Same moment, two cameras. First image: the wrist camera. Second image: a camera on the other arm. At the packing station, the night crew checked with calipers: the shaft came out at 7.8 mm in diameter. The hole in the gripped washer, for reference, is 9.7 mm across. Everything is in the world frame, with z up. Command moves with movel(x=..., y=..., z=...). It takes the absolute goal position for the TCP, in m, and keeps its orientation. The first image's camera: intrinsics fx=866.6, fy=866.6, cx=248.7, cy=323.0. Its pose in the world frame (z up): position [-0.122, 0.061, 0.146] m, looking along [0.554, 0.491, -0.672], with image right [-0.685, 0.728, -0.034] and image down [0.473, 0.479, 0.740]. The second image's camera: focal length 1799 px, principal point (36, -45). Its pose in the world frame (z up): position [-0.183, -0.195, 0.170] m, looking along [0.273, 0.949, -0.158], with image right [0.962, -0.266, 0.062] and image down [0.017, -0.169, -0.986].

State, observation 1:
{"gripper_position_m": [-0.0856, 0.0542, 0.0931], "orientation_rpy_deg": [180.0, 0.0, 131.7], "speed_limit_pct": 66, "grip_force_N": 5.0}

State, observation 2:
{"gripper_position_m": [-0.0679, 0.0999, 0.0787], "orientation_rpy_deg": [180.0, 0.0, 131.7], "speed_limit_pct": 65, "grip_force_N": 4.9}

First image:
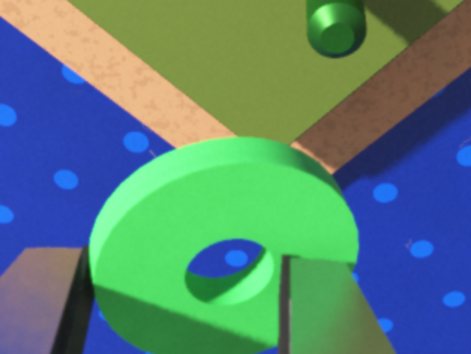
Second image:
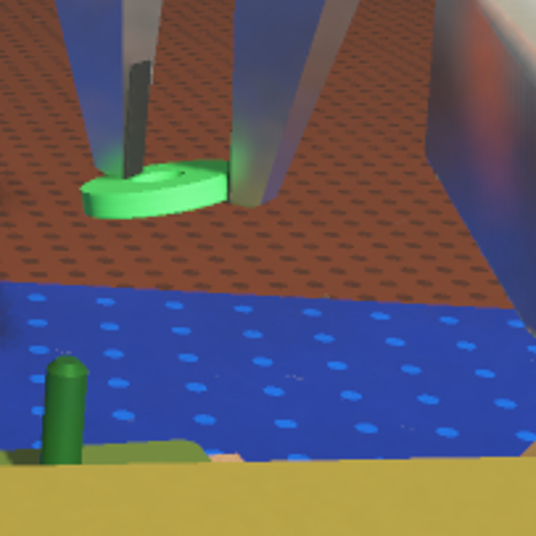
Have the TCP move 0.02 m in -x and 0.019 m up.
movel(x=-0.0879, y=0.0999, z=0.0977)
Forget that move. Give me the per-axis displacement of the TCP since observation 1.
[0.0177, 0.0457, -0.0144]
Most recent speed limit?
65%
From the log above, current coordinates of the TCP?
[-0.0679, 0.0999, 0.0787]
